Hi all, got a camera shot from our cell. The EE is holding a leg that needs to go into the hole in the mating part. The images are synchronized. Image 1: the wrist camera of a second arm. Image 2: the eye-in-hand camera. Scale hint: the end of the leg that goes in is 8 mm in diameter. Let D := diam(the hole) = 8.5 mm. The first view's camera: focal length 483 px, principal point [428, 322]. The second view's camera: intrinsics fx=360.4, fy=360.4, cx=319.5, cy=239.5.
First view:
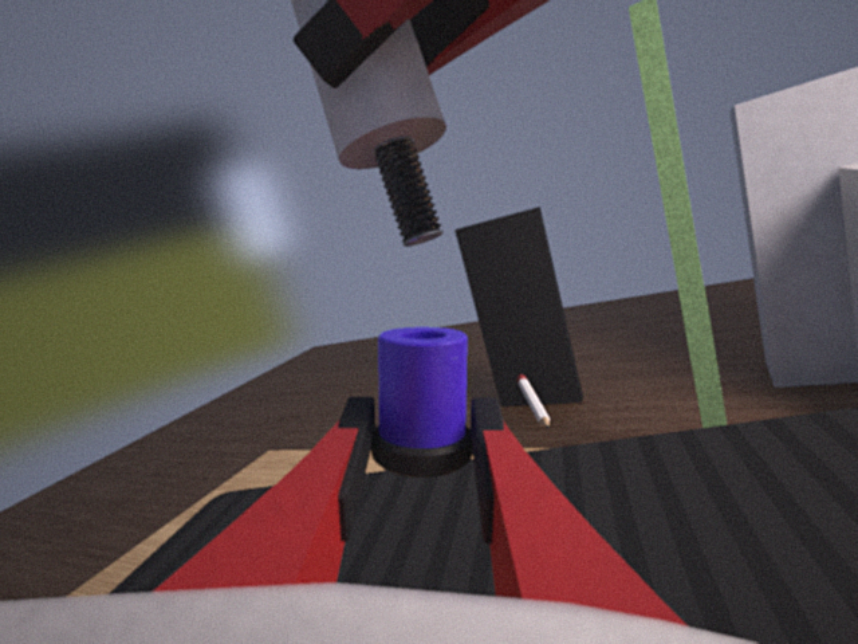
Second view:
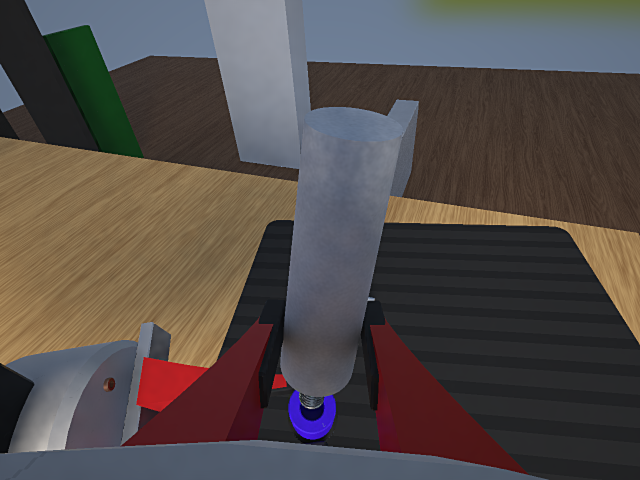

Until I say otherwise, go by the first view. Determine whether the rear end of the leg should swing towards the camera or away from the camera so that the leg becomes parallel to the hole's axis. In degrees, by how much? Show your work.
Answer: If it were straight, the leg would be seen about 90° from end-on
It's seen about 98° from end-on
Its rear end leans 98 - 90 = 8° away from the camera, so its leading end points towards the camera
Answer: 8° towards

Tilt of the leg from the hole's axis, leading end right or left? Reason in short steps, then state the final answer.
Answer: Leading end at [423, 240]
30 mm back along its center line: [371, 80]
If it were straight, that would be at [424, 61]
The difference has a component of 54.1 px left
At about 5.73 px/mm, that's 54.1 / 5.73 = 9.4 mm
Its rear end leans asin(9.4 / 30) = 18° that way, so its leading end points right
Answer: Right
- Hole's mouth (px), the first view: [422, 334]
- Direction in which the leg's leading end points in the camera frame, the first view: [0.31, 0.95, 0.03]
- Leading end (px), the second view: [311, 397]
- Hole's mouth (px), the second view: [312, 406]
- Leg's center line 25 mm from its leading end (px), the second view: [319, 346]
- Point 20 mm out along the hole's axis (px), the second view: [311, 395]
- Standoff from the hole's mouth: 17.3 mm
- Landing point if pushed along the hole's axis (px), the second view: [312, 407]
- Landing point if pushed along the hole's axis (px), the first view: [423, 334]
